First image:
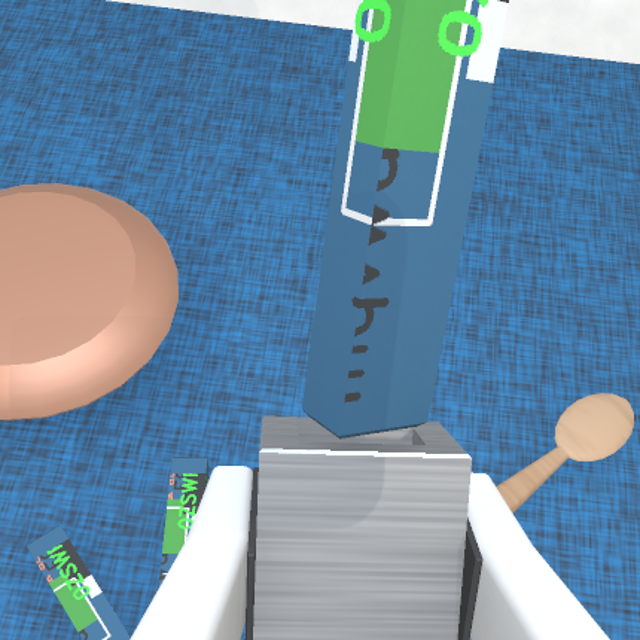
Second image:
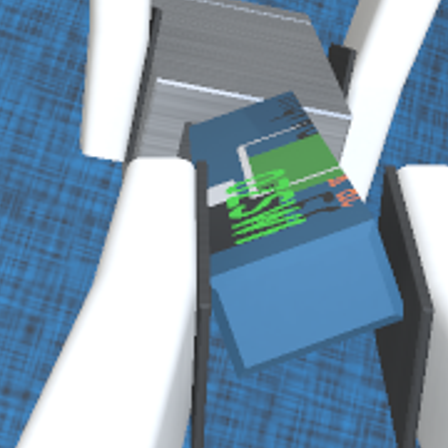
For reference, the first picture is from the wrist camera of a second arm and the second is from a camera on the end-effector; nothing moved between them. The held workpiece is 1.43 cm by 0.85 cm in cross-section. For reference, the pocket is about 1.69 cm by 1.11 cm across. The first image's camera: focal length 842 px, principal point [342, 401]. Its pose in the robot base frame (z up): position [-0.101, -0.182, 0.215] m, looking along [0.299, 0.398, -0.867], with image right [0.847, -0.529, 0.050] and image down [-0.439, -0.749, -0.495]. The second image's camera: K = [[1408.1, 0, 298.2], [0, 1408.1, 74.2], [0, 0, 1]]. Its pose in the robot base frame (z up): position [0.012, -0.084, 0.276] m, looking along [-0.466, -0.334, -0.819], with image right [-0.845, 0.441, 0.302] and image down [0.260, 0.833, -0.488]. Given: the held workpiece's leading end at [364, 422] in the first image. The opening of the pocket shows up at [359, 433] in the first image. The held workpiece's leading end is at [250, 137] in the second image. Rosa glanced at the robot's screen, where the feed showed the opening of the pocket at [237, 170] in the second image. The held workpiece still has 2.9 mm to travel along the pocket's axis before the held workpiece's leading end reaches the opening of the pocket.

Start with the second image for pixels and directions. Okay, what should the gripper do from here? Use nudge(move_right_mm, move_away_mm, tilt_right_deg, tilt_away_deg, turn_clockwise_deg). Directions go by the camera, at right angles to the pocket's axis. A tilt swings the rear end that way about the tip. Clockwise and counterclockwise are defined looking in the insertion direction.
nudge(-2.7, 5.5, -1, 12, 32)
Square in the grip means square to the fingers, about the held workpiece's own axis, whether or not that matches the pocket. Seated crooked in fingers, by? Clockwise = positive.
-22°
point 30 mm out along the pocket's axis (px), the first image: [371, 212]
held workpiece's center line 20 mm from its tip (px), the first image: [388, 273]
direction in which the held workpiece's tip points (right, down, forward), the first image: [-0.14, 0.92, 0.36]
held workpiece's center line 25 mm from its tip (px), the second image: [263, 174]
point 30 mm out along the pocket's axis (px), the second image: [258, 273]
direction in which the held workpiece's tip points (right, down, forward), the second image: [-0.09, -0.12, 0.99]
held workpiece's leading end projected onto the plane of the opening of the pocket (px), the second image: [248, 129]
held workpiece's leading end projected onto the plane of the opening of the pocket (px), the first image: [362, 444]
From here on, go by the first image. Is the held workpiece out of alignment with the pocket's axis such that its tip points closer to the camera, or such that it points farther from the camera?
farther
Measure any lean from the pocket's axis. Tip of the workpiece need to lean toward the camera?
Yes
